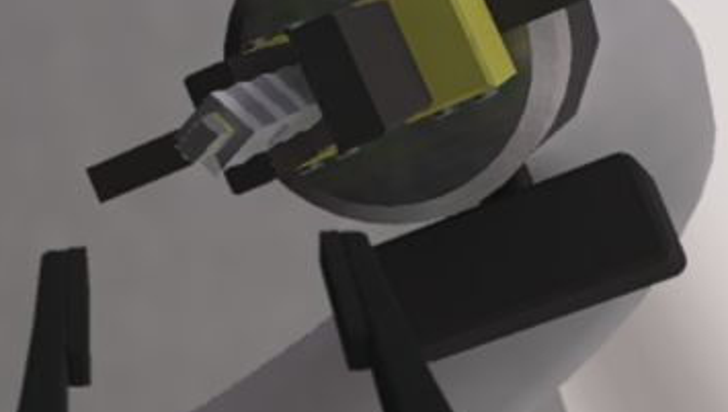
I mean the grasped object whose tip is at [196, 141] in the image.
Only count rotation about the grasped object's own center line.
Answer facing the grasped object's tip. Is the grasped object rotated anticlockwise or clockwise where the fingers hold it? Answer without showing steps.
Anticlockwise
